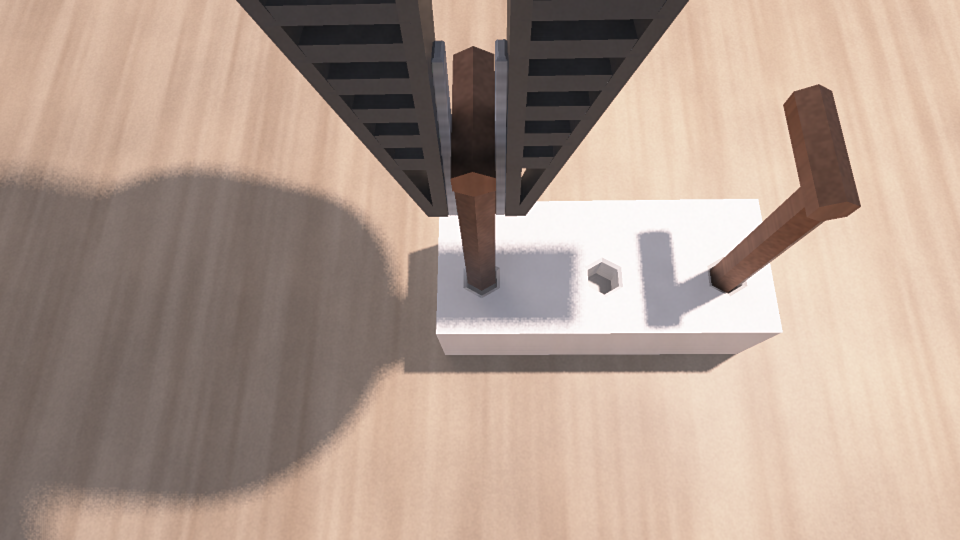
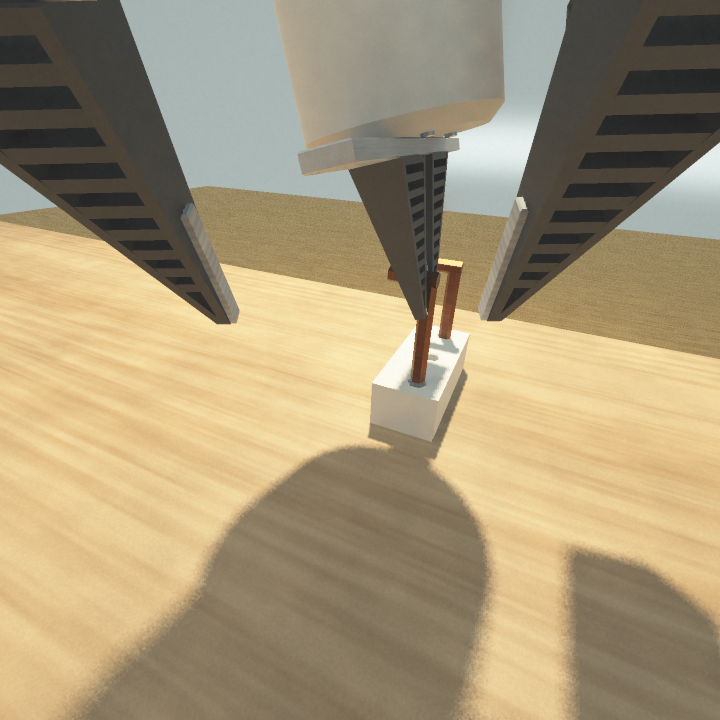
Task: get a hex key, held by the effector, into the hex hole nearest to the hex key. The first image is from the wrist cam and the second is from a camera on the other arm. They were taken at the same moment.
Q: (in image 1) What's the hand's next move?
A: It's lined up and straight, so slide it straight in.
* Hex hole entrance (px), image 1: [481, 278]
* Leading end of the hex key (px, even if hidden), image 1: [481, 276]
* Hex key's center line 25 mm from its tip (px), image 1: [478, 234]
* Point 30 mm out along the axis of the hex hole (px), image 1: [477, 227]
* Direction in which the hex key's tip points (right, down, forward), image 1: [0.03, 0.34, 0.94]
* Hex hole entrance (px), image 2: [417, 382]
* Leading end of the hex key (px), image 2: [417, 380]
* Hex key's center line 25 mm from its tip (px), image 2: [422, 335]
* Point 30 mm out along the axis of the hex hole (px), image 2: [423, 329]
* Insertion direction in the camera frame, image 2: [-0.03, 0.86, 0.51]
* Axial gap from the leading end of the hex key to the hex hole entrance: 1.5 mm
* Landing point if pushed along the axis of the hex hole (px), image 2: [417, 382]
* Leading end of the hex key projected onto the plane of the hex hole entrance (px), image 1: [481, 278]
